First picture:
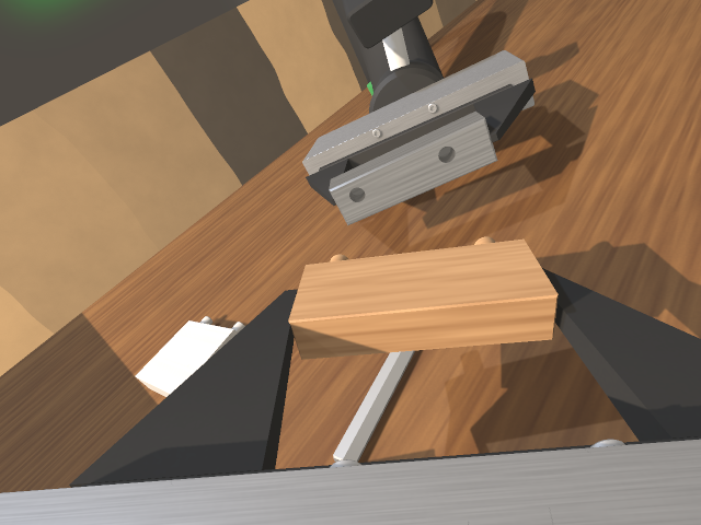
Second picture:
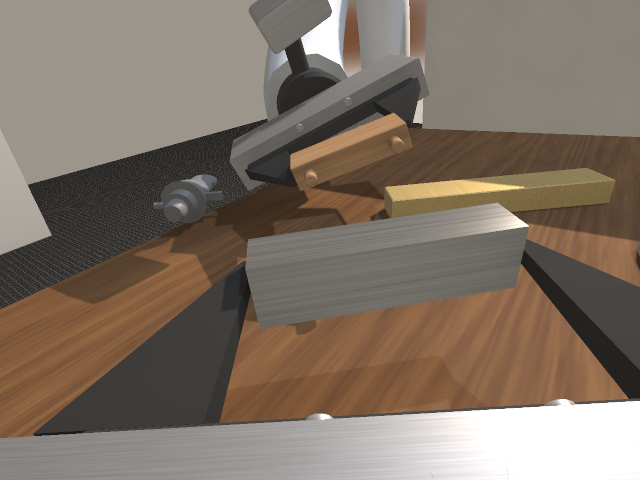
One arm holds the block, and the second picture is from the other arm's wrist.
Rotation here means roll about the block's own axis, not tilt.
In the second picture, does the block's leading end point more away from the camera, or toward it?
Toward

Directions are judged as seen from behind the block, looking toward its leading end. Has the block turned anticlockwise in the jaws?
Yes

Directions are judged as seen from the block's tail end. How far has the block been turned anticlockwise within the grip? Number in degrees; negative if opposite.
5

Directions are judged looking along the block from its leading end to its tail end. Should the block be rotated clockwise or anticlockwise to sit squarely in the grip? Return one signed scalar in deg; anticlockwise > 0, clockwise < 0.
5
